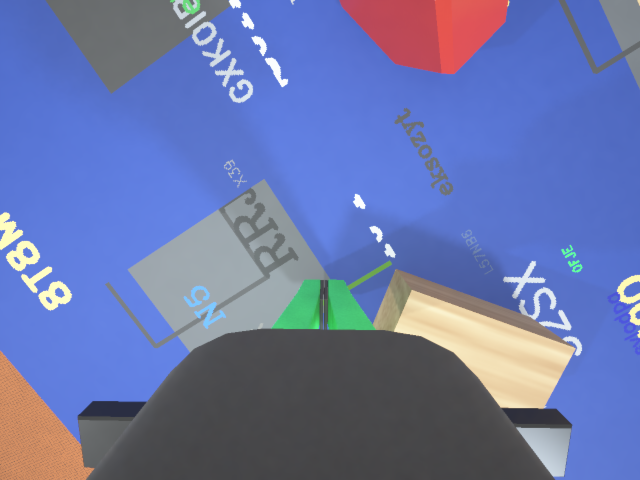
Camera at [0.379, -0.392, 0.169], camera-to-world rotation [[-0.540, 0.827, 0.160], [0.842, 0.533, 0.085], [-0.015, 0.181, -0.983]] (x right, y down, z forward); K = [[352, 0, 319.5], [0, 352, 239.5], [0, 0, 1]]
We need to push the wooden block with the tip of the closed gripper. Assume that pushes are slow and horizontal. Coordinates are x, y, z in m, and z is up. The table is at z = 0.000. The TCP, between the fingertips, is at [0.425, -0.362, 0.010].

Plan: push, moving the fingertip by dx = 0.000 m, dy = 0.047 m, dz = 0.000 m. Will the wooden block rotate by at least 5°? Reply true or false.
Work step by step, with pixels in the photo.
The push goes from [323, 294] to [404, 344].
In the photo, it goes mostly right.
The center of mass is at [458, 346]. Projected to the push's height, it's at [453, 340].
The push's line passes below the center of mass.
Pushing right, below the center of mass, turns it counterclockwise.
Answer: true

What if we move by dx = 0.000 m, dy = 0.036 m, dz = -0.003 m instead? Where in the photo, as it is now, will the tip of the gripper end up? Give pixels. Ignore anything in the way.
[386, 330]

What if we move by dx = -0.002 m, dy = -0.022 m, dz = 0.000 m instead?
[286, 266]

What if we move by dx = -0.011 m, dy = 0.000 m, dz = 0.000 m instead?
[337, 274]

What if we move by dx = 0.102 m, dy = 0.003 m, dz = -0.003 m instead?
[223, 450]

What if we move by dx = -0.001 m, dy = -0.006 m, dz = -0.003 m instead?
[315, 283]
